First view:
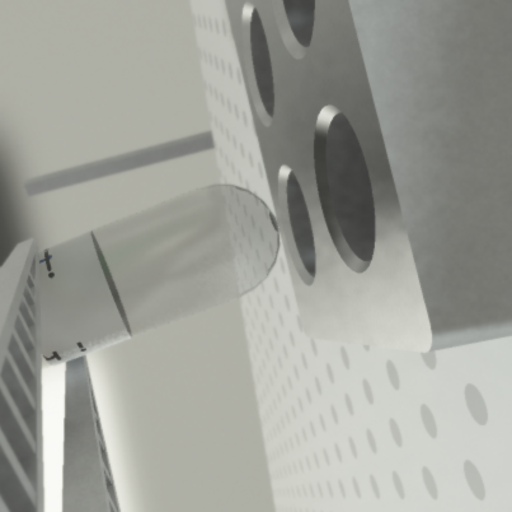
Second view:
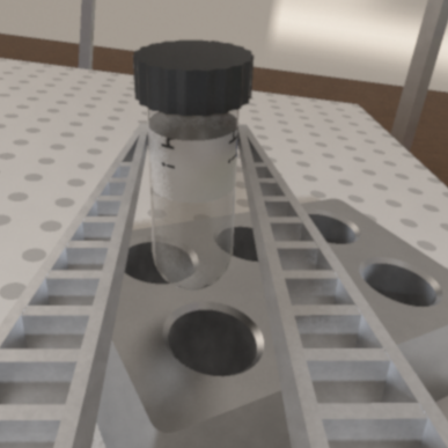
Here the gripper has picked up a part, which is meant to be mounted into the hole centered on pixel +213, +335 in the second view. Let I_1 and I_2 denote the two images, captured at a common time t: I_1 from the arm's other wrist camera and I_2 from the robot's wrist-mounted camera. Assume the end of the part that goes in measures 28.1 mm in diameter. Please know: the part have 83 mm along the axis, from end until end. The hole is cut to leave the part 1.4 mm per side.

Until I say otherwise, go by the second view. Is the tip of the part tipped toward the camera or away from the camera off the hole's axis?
Away
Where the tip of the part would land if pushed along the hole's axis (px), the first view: [322, 209]
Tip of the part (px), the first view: [273, 221]

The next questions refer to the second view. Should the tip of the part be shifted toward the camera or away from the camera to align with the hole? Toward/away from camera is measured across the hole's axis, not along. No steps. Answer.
Toward

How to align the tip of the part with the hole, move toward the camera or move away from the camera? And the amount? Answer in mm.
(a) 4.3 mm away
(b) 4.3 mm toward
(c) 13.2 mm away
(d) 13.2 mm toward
d
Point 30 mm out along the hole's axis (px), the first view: [196, 225]
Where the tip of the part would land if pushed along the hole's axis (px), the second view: [188, 304]
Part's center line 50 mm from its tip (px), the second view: [193, 155]
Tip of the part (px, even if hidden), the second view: [192, 279]
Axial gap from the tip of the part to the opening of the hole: 11.2 mm

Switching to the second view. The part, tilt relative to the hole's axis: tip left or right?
Right

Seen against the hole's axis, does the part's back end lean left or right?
Left

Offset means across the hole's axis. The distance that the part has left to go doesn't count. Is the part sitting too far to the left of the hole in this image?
Yes
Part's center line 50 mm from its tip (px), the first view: [78, 296]
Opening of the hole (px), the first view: [341, 190]
